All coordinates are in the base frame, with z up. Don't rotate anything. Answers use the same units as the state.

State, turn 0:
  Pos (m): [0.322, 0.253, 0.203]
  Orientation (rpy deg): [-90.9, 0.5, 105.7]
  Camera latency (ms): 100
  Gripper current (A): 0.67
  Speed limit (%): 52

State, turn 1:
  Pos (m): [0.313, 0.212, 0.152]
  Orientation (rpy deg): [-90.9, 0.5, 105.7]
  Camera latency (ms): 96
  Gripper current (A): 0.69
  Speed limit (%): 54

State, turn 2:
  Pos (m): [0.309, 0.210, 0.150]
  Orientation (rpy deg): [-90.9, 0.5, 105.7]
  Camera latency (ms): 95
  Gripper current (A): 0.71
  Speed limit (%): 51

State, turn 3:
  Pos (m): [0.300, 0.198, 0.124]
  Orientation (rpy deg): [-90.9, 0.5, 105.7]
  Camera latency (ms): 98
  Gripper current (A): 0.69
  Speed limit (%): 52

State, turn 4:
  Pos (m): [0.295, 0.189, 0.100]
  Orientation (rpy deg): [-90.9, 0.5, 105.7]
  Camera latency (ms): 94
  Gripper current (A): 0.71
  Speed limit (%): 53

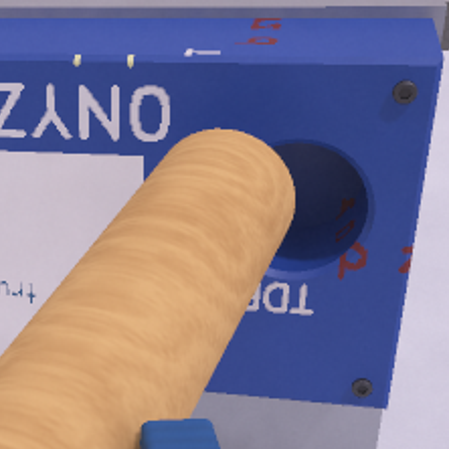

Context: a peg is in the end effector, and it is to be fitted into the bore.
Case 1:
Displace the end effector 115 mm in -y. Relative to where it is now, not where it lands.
[0.000, -0.115, 0.000]
